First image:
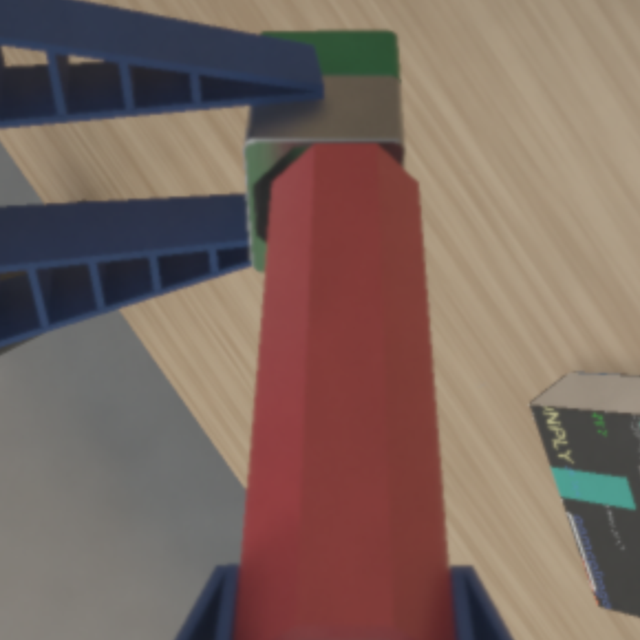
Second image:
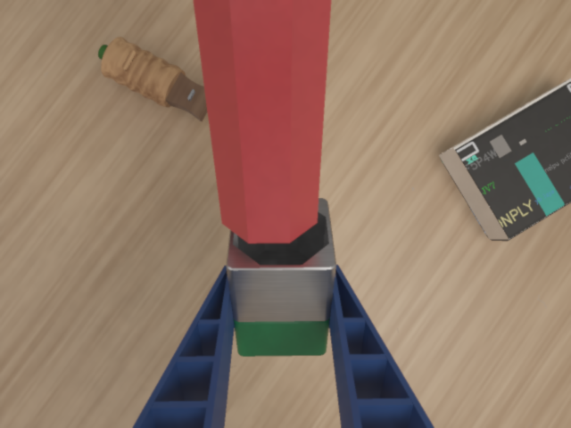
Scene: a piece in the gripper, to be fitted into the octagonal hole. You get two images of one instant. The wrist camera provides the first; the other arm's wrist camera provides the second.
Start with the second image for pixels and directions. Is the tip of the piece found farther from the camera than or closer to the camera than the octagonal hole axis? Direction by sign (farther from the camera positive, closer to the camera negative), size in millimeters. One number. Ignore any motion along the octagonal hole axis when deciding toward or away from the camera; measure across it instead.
4
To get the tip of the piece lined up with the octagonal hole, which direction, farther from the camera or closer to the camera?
Closer
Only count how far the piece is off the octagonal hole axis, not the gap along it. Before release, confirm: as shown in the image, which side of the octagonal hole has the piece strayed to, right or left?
Left
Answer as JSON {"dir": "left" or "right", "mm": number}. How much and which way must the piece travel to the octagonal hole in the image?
{"dir": "right", "mm": 3}
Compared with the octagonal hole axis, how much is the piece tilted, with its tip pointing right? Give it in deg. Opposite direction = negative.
0
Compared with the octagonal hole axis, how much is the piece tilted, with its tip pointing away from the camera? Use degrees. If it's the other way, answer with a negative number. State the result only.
0
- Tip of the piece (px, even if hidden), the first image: (345, 205)
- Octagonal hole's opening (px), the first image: (325, 210)
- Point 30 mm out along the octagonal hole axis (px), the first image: (322, 303)
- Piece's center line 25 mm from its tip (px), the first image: (345, 282)
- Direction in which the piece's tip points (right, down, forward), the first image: [0.01, -0.74, 0.68]
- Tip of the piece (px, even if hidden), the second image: (269, 213)
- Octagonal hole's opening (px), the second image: (280, 230)
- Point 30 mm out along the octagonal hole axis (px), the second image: (280, 147)
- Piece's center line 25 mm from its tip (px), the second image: (267, 144)
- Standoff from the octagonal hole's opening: 3 mm
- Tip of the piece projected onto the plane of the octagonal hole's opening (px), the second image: (270, 221)
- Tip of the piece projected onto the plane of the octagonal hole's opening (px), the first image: (345, 195)
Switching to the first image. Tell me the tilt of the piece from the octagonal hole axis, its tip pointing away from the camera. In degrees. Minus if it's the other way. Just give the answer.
0
